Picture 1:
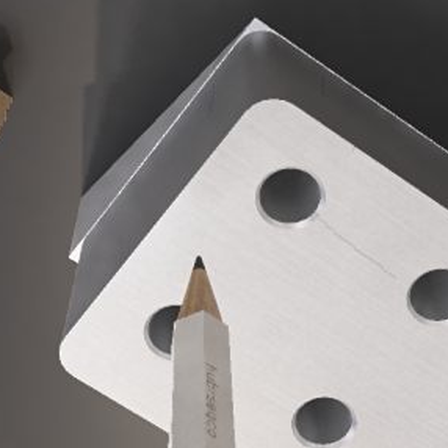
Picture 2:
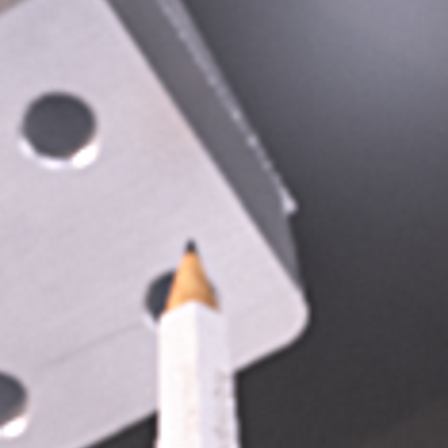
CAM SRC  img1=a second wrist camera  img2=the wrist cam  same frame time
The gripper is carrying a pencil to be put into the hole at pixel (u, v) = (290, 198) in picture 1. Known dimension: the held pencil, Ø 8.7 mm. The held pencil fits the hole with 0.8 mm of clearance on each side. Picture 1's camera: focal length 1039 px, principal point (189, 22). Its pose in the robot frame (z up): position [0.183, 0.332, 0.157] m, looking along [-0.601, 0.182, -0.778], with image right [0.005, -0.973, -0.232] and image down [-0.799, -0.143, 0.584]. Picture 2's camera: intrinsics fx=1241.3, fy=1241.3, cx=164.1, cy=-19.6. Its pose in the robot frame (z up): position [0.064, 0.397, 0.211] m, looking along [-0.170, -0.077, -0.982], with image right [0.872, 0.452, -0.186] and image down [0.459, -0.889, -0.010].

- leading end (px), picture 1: (198, 258)
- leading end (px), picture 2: (190, 241)
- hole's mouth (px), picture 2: (181, 304)
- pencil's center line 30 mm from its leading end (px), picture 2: (195, 387)
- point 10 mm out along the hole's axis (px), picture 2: (183, 346)
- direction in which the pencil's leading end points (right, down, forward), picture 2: [0.00, -0.33, 0.95]
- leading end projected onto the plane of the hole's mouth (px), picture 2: (188, 204)
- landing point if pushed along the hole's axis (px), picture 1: (199, 226)
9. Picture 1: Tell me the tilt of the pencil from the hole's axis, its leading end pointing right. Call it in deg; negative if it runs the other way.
0
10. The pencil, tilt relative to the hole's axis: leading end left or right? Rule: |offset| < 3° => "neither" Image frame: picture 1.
neither
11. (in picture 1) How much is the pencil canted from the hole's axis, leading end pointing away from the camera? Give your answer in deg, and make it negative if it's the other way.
-1
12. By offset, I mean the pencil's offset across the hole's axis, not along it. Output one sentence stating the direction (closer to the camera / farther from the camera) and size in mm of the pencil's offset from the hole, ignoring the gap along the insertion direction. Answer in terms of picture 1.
The pencil is 4.0 mm farther from the camera.
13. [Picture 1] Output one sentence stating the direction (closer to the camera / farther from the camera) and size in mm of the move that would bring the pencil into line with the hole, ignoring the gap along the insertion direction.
Move it 4.0 mm closer to the camera.
